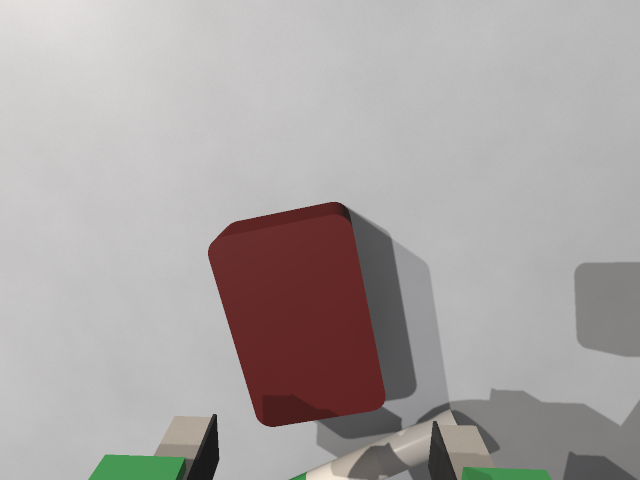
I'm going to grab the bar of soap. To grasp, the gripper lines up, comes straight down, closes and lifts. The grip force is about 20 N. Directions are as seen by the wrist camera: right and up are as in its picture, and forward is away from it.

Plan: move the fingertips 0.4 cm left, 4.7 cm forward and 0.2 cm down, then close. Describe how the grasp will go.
It's held firmly, and lifts cleanly.
